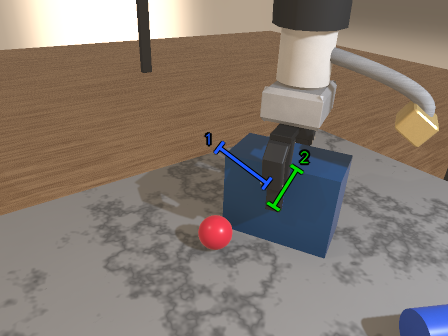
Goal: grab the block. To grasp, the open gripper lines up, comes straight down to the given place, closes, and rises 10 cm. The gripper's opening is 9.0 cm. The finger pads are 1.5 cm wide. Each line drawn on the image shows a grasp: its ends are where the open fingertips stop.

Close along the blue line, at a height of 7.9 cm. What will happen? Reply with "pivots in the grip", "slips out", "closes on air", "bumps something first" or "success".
slips out
